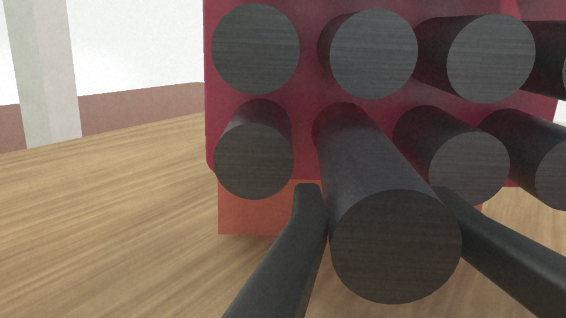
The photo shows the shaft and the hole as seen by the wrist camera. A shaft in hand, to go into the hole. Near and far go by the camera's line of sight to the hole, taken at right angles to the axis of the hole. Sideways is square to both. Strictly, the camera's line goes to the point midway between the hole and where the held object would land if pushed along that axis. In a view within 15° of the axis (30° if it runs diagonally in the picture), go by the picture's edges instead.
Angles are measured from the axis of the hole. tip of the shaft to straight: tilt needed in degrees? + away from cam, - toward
-2°

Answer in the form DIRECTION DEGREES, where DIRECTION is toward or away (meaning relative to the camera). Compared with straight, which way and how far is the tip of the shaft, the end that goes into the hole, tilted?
away 2

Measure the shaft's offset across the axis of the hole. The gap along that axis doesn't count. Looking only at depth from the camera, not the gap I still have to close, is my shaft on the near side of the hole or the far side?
It's on the far side.

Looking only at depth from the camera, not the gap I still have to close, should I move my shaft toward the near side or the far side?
Toward the near side.

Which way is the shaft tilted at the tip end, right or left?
Right

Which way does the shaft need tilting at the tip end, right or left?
Left

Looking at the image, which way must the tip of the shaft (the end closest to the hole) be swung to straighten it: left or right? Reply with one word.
left
